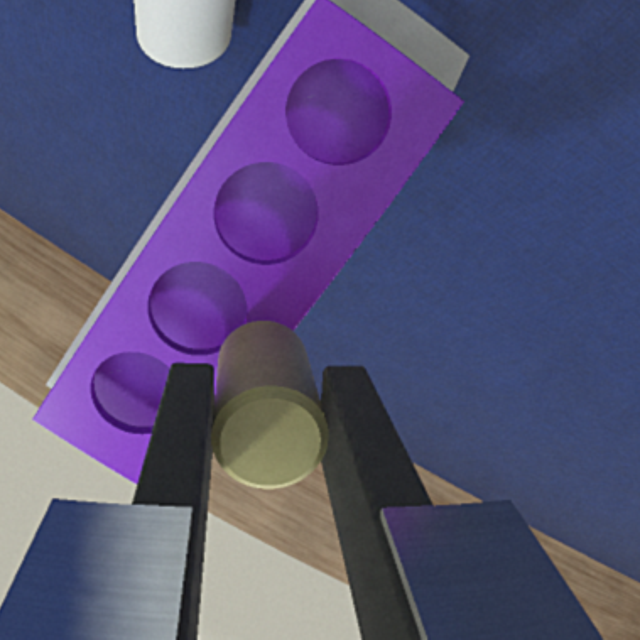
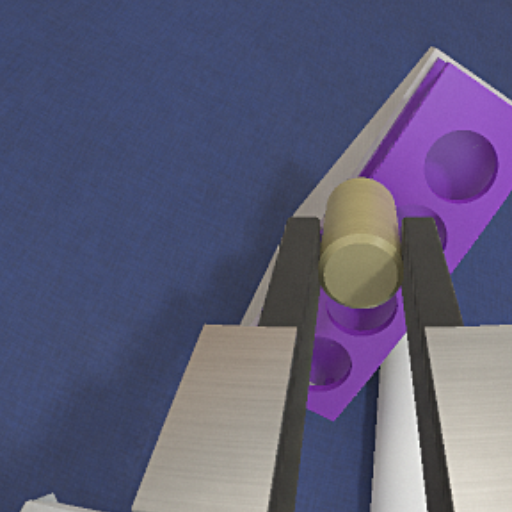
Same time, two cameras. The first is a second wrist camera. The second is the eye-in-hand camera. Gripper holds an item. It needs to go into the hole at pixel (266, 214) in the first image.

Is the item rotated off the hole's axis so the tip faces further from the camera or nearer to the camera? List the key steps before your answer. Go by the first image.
Tip at (262, 360)
50 mm back along its center line: (270, 441)
If it were straight, that would be at (261, 455)
The difference has a component of 13.9 px nearer to the camera
At about 3.82 px/mm, that's 13.9 / 3.82 = 3.6 mm
Its back end leans asin(3.6 / 50) = 4° that way, so its tip points further from the camera
Final answer: Further

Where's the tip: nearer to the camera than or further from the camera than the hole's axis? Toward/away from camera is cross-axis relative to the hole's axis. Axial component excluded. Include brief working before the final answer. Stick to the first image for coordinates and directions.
The first image: tip at (262, 360), hole at (266, 214)
The second image: tip at (360, 208), hole at (362, 306)
Let g be the gap along the axis, d the offset away from the first image's camera, and s the offset to the right in the first image
s ≈ -0.9 mm
In the first image it looks 42.1 mm out along the axis: 0.21 g + 0.98 d + 0.01 s = 42.1
In the second image it looks -36.1 mm out along the axis: 0.47 g - 0.88 d - 0.03 s = -36.1
Solving: g = 2.6 mm, d = 42.4 mm
Final answer: Further

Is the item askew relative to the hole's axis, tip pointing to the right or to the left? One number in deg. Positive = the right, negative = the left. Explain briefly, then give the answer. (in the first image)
Tip at (262, 360)
50 mm back along its center line: (270, 441)
If it were straight, that would be at (261, 455)
The difference has a component of 8.6 px to the right
At about 4.62 px/mm, that's 8.6 / 4.62 = 1.9 mm
Its back end leans asin(1.9 / 50) = 2° that way, so its tip points to the left
Final answer: -2
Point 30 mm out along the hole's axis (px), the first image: (266, 241)
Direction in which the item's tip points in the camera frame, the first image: [0.01, -0.17, 0.99]
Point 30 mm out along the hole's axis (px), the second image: (365, 345)
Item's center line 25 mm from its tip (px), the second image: (360, 237)
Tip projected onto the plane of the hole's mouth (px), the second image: (360, 206)
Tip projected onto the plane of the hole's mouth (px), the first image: (262, 357)
